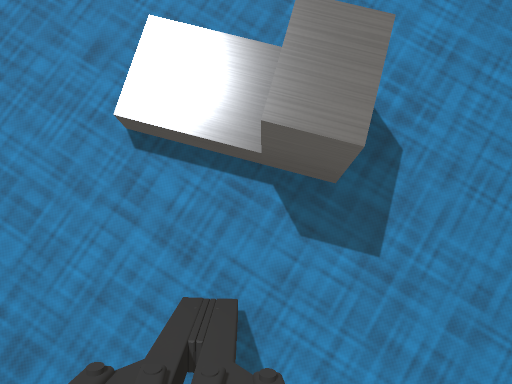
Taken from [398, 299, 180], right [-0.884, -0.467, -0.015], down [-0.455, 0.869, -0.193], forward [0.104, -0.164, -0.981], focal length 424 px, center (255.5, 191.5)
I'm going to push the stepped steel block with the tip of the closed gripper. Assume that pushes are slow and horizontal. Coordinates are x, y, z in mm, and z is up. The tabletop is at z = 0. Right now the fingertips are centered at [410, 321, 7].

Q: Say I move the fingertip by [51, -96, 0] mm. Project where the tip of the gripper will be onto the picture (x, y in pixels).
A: [213, 57]

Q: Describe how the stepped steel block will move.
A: It slides, and turns clockwise by about 50° (seen from above).

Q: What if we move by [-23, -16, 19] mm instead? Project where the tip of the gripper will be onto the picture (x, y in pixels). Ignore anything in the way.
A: [283, 305]
